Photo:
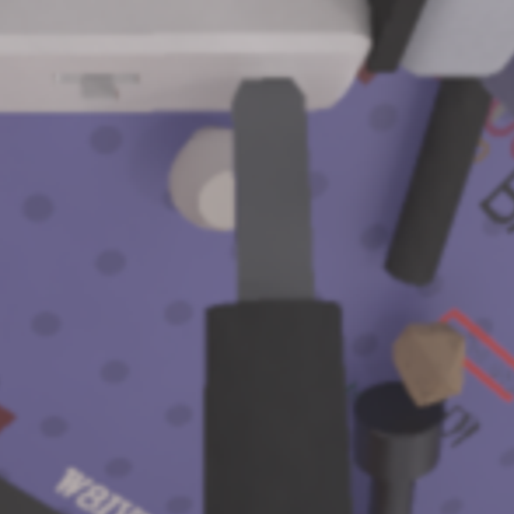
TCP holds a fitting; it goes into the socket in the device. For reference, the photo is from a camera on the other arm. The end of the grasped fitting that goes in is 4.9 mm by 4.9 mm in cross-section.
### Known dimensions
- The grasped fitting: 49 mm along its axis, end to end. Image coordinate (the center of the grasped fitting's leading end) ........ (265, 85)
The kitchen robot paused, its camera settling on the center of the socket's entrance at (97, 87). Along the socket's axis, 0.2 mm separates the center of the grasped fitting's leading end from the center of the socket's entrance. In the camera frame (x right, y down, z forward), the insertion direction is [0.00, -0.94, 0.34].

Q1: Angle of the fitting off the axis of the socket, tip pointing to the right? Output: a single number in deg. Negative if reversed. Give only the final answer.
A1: 0

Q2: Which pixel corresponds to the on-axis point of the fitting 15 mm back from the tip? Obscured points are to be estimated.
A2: (272, 303)

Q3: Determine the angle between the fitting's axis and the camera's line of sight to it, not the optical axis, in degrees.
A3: 72

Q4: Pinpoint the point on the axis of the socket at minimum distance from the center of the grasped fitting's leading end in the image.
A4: (97, 89)

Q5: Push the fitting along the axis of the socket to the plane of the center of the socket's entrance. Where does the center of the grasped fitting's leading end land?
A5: (265, 83)

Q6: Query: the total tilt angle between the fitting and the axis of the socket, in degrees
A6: 0
